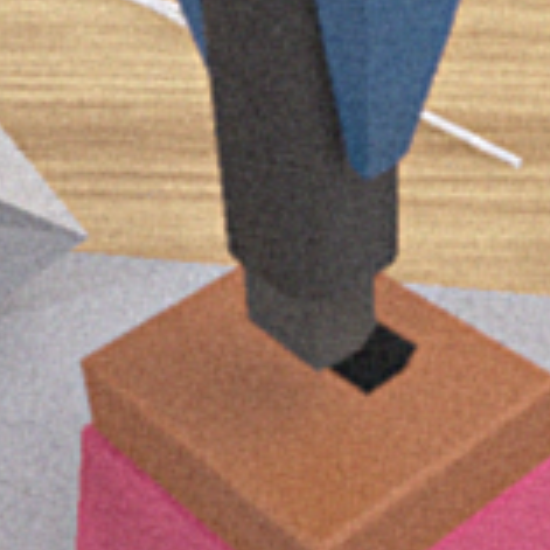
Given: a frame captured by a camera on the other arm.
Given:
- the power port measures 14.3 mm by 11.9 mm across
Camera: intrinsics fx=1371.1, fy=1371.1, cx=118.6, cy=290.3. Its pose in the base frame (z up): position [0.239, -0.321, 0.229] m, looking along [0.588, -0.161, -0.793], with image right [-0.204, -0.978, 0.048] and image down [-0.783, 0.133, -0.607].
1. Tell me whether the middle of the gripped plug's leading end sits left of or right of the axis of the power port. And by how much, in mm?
left, 5.6 mm
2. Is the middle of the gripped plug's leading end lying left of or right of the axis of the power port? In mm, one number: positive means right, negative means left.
-5.6
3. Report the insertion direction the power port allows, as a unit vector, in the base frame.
[-0.27, -0.13, -0.95]
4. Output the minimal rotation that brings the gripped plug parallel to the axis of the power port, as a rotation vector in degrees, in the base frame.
[0, 0, 0]
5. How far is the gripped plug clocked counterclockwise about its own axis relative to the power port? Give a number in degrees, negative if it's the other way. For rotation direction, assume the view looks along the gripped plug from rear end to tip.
-3
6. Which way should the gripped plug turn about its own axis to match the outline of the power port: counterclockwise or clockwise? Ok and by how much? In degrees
counterclockwise, 3 degrees
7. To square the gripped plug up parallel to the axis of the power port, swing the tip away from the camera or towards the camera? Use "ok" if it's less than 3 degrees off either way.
ok
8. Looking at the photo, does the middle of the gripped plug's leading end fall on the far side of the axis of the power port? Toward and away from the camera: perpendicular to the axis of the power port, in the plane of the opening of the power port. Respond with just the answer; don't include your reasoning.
no
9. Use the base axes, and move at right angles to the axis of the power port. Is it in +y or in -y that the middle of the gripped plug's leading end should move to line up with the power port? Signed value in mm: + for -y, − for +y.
+8.2
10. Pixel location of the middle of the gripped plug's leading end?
(316, 327)
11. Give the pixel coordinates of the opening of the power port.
(361, 349)
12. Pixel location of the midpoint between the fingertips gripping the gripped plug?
(305, 127)
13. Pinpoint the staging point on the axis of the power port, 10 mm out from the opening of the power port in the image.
(359, 292)
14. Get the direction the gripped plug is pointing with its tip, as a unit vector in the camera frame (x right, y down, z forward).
[0.13, 0.77, 0.62]
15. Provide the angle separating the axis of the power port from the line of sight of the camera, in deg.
48 degrees
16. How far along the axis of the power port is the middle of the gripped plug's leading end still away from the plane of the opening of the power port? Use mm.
12.6 mm
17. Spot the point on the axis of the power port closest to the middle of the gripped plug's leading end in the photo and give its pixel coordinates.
(358, 277)
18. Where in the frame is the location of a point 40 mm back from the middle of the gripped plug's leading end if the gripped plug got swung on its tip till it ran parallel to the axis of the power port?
(299, 46)
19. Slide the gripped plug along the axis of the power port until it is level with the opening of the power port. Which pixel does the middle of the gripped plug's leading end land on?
(320, 399)
